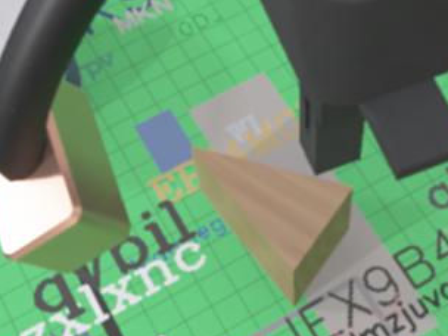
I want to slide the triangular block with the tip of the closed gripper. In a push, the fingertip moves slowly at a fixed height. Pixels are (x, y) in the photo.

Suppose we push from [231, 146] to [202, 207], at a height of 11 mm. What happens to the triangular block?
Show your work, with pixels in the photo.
In the photo, it goes mostly down.
The center of mass is at [279, 221]. Projected to the push's height, it's at [279, 230].
The push's line passes left of the center of mass.
Pushing down, left of the center of mass, turns it counterclockwise.
Answer: It slides, and turns counterclockwise by about 30° (seen from above).
